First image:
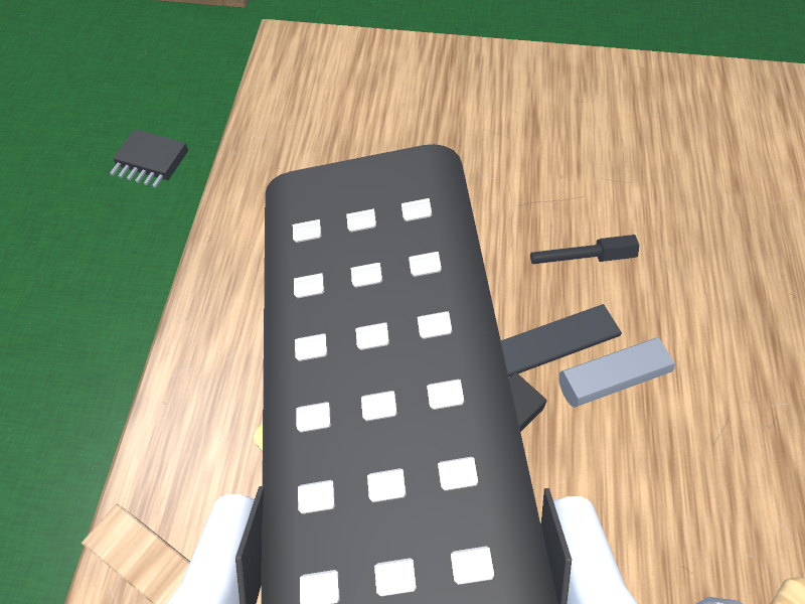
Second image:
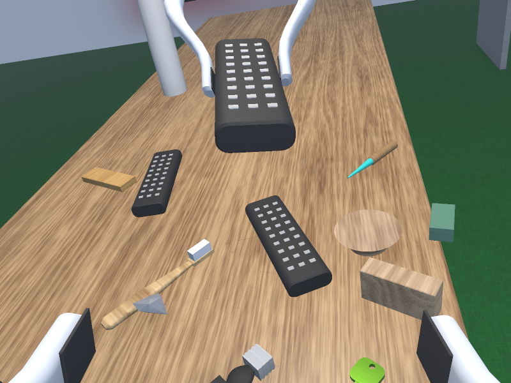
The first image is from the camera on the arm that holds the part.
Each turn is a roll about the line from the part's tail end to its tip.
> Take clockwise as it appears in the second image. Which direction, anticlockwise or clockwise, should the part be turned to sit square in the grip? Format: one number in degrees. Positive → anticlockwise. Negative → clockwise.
10

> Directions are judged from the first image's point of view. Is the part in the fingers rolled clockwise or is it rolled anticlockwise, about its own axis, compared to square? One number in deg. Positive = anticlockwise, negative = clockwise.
10

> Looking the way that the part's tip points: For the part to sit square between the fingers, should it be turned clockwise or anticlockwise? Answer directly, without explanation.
Clockwise

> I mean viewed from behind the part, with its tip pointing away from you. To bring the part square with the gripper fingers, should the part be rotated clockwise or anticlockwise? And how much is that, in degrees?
10 degrees clockwise
